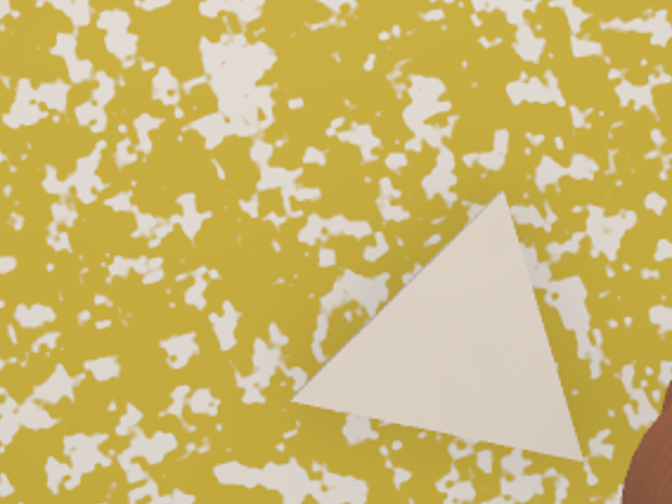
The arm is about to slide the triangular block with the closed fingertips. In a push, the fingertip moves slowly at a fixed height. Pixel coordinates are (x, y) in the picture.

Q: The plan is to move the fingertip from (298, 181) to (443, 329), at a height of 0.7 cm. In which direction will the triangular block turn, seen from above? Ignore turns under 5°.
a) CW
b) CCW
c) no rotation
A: c
